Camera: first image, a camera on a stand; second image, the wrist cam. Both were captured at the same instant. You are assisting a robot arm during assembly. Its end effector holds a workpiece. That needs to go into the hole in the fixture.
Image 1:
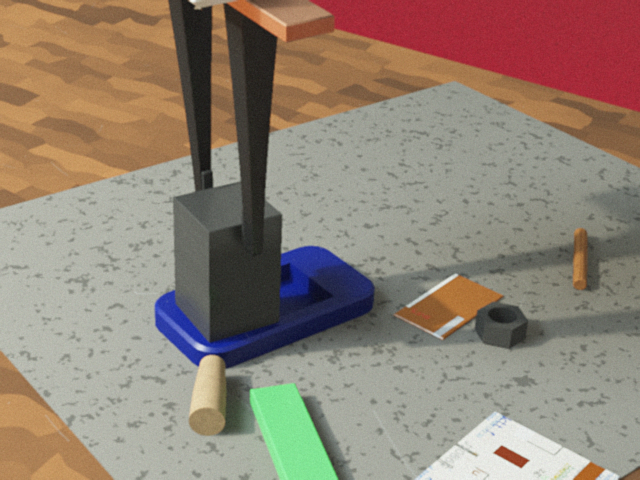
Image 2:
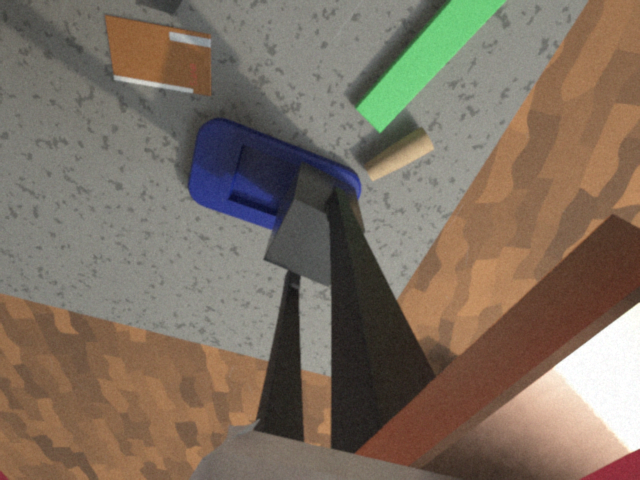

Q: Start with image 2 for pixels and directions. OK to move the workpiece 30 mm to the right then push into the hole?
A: Not yet. That move goes the wrong way. Twist the workpiece 5.6 degrees anticlockwise, as seen from its back end. Move the workpiece 30 mm to the left. Then slide it straight in.
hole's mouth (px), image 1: [281, 290]
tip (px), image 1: [226, 313]
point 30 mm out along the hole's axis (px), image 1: [283, 230]
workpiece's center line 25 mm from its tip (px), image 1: [227, 263]
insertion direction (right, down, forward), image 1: [-0.05, 0.86, 0.50]
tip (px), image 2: [315, 198]
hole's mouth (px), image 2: [263, 184]
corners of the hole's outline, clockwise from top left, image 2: [242, 144], [302, 167], [283, 219], [227, 199]
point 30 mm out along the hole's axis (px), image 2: [253, 206]
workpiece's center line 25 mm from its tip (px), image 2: [314, 218]
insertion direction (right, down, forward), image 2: [0.01, -0.50, 0.87]
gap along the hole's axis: 0 mm
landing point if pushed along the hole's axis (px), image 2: [315, 198]
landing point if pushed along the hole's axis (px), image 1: [226, 313]
